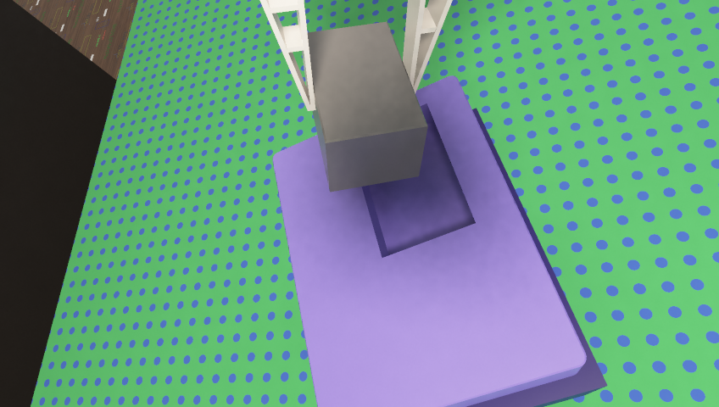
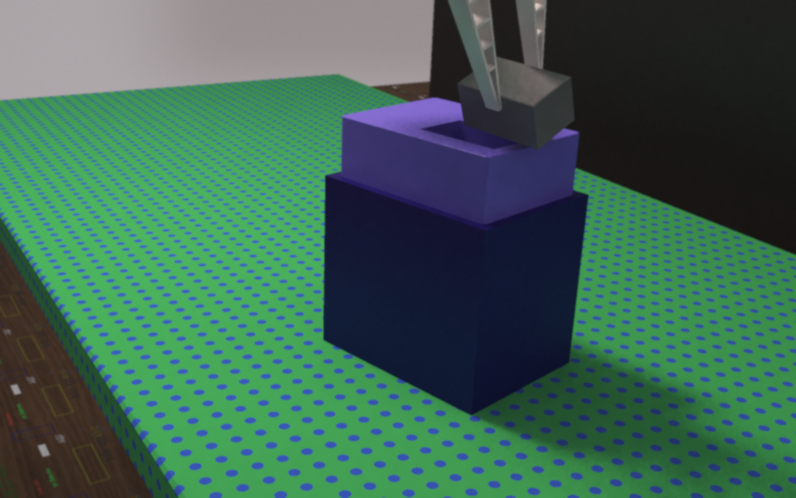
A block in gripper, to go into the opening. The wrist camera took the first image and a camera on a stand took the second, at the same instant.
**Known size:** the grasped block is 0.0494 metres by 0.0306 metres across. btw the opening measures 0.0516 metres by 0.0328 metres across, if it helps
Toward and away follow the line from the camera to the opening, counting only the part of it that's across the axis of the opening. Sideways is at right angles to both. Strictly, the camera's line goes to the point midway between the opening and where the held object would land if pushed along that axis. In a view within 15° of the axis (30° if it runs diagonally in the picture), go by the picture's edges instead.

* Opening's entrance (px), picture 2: (475, 133)
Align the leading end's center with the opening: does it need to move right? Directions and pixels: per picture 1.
Yes
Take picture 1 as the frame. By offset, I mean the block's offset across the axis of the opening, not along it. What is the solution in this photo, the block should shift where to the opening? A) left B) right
B
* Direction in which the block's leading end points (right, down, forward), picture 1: [0.00, 0.54, 0.84]
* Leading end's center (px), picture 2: (518, 123)
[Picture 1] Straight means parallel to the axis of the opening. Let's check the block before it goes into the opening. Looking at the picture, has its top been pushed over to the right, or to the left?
Right
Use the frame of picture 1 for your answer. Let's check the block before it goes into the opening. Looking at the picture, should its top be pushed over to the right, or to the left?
Left
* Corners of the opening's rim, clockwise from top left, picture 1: (347, 137), (426, 103), (475, 223), (382, 258)
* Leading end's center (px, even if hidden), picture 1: (359, 130)
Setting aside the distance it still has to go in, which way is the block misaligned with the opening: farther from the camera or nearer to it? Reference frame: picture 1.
Farther
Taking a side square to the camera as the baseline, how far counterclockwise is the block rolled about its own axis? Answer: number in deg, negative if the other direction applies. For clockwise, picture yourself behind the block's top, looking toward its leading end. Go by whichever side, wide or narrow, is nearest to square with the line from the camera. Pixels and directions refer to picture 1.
12
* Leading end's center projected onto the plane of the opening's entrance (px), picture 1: (367, 142)
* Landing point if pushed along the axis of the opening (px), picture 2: (517, 138)
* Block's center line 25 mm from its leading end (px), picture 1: (359, 78)
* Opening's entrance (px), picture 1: (405, 176)
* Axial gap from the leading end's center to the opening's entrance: 0.85 cm
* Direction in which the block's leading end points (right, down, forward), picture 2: [0.19, 0.76, 0.62]
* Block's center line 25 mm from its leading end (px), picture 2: (513, 81)
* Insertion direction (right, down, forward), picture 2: [-0.04, 0.93, 0.36]
